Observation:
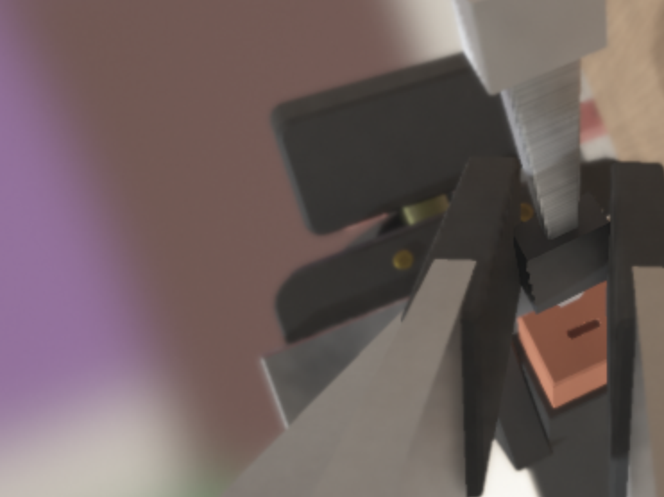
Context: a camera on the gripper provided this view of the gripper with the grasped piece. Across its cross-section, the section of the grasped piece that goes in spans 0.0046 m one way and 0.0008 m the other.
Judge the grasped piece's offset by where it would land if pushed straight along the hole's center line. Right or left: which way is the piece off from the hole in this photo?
It's off to the left.
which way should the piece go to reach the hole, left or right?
right
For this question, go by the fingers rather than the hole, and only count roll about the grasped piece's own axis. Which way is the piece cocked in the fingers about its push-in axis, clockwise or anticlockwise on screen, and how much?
anticlockwise, 29.1°
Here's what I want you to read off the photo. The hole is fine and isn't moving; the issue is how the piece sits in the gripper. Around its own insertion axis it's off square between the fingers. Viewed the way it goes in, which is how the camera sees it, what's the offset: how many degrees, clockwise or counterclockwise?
29.1 degrees counterclockwise
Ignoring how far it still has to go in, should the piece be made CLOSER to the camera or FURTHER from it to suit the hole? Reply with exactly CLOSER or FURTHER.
FURTHER
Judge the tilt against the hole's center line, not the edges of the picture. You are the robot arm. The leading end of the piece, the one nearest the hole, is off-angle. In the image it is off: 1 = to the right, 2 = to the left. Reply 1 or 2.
1
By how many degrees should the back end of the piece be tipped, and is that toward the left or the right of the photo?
3.3°, toward the right.
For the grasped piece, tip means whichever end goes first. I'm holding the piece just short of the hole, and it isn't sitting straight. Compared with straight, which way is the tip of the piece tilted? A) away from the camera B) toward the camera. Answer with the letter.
A
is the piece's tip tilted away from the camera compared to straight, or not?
yes
